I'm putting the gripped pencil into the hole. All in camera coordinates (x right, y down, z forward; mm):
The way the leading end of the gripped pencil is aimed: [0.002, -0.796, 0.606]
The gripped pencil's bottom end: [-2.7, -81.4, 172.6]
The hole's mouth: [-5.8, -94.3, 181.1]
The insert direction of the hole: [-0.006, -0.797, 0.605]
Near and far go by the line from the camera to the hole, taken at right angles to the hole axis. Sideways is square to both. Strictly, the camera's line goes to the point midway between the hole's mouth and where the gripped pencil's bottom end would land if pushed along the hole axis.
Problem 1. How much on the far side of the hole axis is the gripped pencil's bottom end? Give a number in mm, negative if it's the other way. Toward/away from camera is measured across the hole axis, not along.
1

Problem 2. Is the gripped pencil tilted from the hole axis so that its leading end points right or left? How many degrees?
0°

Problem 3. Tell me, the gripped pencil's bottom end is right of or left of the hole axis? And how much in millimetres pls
Right, 3 mm
